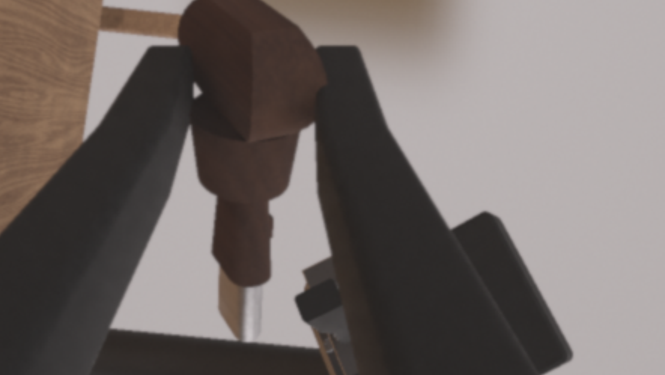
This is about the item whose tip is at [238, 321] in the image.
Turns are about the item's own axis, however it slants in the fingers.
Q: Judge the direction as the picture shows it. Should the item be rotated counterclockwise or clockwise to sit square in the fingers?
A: clockwise
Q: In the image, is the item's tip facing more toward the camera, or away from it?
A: away
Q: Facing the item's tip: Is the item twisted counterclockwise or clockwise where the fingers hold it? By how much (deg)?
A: clockwise, 27°
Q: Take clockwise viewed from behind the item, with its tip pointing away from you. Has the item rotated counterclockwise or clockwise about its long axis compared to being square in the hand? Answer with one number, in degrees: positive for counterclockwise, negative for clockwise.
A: 27
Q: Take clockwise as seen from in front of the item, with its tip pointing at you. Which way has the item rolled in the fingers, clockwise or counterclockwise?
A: clockwise
